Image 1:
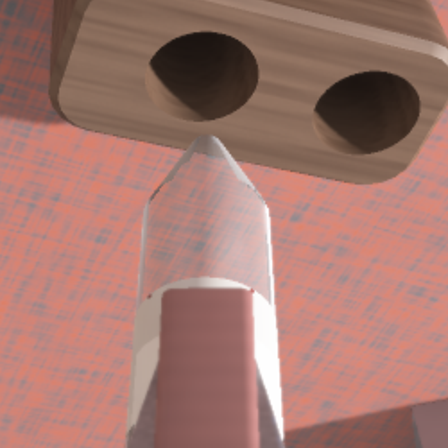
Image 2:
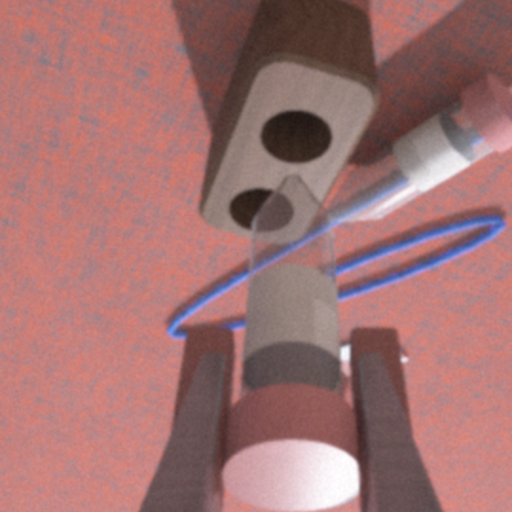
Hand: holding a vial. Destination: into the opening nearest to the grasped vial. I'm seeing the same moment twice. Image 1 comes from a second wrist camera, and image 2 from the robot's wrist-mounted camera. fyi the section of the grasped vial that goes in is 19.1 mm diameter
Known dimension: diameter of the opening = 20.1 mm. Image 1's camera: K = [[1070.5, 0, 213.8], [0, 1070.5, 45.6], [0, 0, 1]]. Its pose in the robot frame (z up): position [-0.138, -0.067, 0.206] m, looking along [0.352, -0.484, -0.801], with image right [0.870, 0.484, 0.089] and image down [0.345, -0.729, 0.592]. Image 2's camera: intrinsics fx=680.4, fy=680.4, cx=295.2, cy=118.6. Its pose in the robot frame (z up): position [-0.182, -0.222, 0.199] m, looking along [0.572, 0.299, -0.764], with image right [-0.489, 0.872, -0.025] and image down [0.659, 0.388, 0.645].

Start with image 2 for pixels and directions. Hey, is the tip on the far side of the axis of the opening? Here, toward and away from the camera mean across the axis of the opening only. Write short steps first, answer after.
Image 2: tip at (293, 180), opening at (296, 137)
Image 1: tip at (206, 146), opening at (202, 77)
Let g be the gap along the axis, d the offset away from image 2's camera, and s the offset to the right in image 2
s ≈ -0.4 mm
In image 2 it looks 11.1 mm out along the axis: 0.67 g + 0.75 d = 11.1
In image 1 it looks -0.7 mm across the axis (right is positive): 0.99 d + 0.12 s = -0.7
Solving: g = 17.3 mm, d = -0.7 mm
Answer: No
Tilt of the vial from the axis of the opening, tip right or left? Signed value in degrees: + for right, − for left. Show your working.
Tip at (293, 180)
50 mm back along its center line: (292, 346)
If it were straight, that would be at (286, 359)
The difference has a component of 5.6 px right
At about 5.04 px/mm, that's 5.6 / 5.04 = 1.1 mm
Its back end leans asin(1.1 / 50) = 1° that way, so its tip points left
Answer: -1
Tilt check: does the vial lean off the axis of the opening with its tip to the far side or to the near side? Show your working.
If it were straight, the vial would be seen about 45° from end-on
It's seen about 40° from end-on
Its back end leans 45 - 40 = 5° to the near side, so its tip points to the far side
Answer: Far side
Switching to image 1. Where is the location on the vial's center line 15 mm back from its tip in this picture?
(206, 210)
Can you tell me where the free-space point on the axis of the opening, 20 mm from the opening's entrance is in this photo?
(212, 154)
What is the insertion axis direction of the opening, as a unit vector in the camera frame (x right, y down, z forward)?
[-0.09, -0.59, 0.80]
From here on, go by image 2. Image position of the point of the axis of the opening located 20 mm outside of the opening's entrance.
(294, 189)
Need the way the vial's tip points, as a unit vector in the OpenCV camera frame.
[0.00, -0.57, 0.82]
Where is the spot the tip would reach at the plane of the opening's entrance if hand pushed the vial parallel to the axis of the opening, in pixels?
(294, 135)
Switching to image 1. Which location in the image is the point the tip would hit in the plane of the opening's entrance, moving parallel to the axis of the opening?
(198, 80)
